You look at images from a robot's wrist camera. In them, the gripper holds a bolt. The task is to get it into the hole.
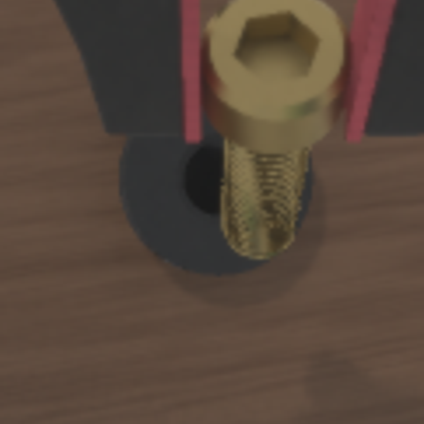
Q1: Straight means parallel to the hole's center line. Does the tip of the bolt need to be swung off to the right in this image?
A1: No.

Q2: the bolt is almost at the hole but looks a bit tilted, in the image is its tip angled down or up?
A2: its tip is angled down.

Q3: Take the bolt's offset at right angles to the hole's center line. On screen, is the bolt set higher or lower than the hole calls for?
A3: lower

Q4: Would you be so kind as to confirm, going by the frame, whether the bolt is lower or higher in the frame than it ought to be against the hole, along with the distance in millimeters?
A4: Lower, 5 mm

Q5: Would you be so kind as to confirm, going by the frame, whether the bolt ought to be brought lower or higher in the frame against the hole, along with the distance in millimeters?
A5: Higher, 5 mm
